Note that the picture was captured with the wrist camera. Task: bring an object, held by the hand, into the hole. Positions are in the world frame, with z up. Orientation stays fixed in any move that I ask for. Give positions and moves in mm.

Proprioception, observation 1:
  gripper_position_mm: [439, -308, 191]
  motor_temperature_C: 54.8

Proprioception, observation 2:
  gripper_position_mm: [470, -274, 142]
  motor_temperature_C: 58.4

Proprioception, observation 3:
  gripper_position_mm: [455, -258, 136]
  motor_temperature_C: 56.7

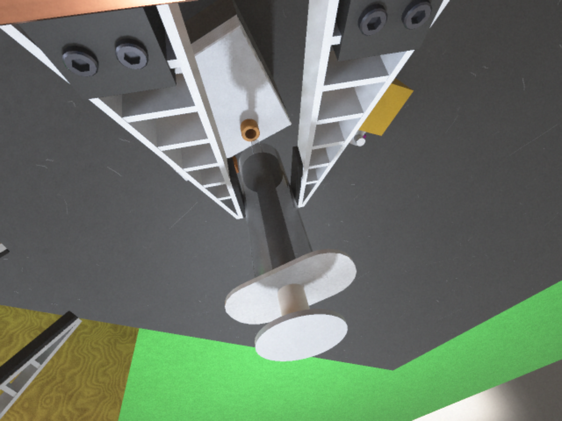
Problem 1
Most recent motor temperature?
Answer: 56.7 C
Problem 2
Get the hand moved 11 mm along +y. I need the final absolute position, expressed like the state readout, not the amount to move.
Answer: [455, -247, 136]
